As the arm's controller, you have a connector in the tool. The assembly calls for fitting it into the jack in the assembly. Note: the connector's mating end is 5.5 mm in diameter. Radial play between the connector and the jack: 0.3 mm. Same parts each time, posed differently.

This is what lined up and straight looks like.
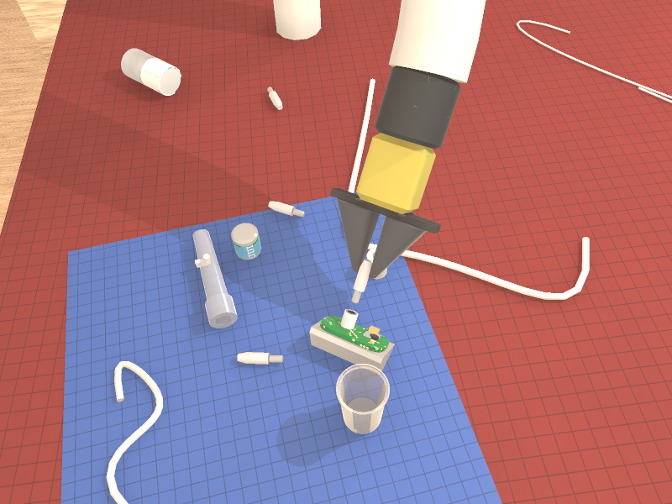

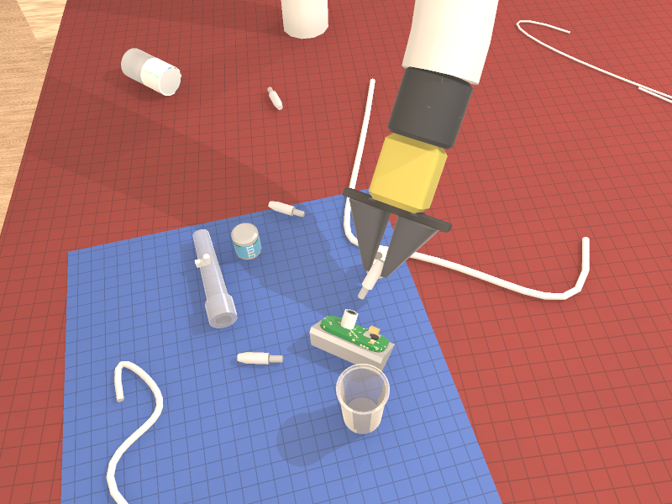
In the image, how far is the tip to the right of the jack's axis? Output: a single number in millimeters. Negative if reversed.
3

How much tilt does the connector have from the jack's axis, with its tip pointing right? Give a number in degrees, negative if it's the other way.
-11

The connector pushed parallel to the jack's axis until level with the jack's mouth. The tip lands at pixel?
[356, 310]

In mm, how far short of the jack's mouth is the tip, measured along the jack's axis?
11 mm

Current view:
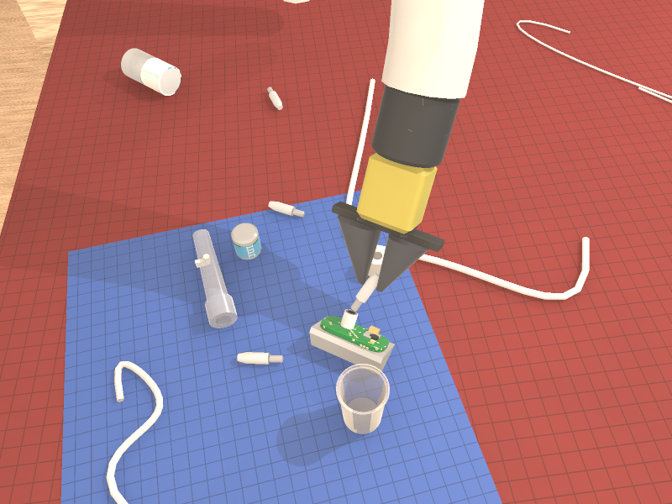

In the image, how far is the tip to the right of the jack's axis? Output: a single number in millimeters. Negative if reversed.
1

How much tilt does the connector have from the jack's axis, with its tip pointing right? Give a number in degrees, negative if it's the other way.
-16

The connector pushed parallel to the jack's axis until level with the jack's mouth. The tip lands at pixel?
[352, 311]

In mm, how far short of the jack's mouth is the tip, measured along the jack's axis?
1 mm

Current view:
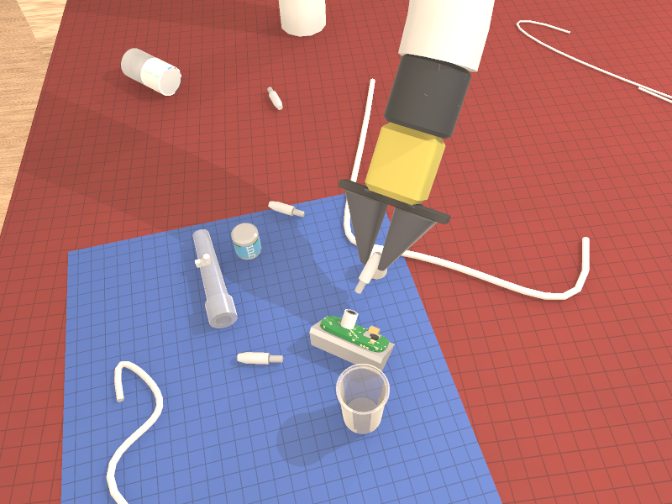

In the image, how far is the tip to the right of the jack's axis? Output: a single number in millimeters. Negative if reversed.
0

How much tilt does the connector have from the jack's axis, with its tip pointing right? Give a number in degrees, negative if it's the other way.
-10

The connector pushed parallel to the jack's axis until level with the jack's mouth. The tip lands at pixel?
[350, 313]

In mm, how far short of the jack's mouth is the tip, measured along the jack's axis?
18 mm

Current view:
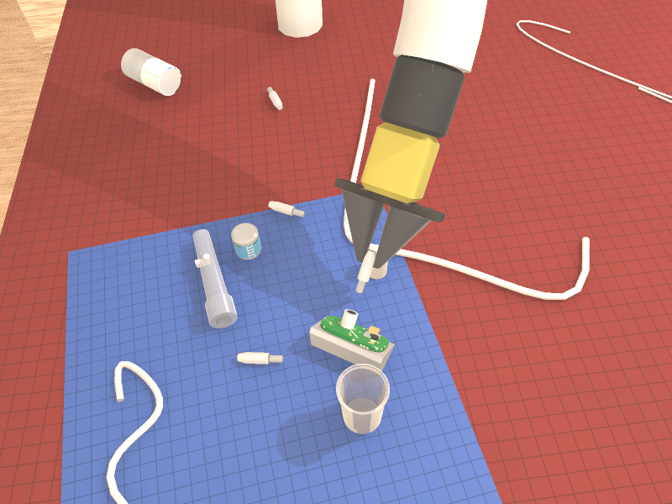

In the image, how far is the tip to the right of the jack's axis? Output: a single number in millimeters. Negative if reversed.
1

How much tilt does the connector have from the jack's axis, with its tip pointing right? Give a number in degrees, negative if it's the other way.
-1

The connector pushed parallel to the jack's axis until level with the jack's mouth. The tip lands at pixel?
[352, 311]

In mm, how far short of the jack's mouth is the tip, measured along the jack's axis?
16 mm

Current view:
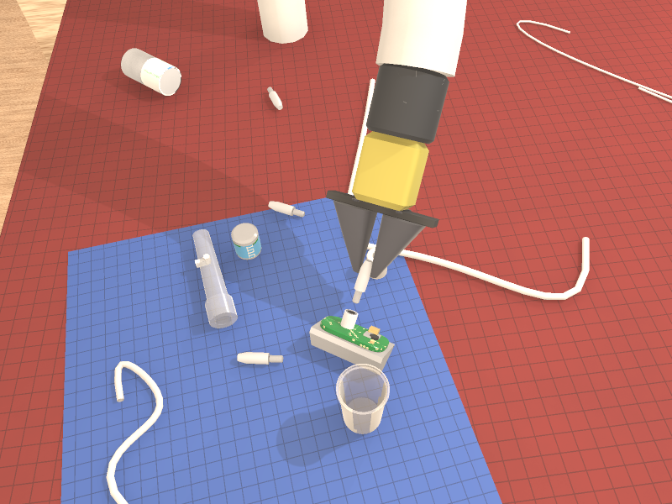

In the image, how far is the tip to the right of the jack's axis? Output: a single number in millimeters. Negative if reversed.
0

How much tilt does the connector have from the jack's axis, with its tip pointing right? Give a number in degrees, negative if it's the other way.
-1

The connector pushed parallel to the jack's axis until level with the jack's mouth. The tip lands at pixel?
[351, 313]

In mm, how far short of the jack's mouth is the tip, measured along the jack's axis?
9 mm

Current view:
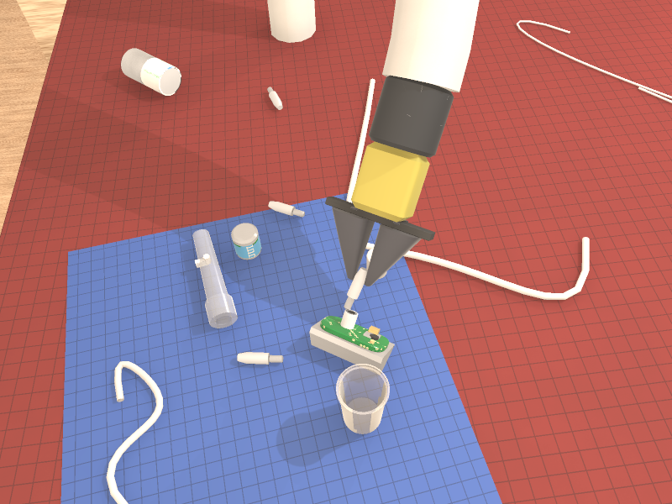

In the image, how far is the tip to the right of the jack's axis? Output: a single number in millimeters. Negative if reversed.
-4

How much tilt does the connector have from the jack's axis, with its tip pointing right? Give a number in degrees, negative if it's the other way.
-6

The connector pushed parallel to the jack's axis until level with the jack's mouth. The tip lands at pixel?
[346, 310]

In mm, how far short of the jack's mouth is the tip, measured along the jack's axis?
1 mm

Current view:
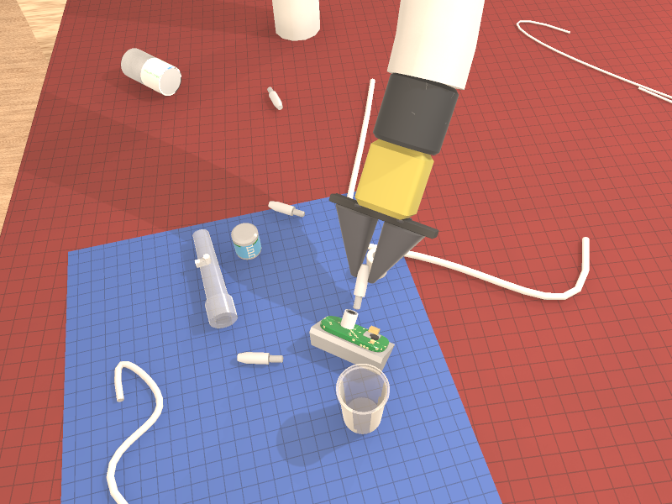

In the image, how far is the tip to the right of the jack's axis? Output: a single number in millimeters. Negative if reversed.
3

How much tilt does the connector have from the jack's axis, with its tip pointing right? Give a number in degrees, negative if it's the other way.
6

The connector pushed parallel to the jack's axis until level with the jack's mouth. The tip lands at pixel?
[354, 313]

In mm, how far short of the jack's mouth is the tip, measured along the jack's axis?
4 mm
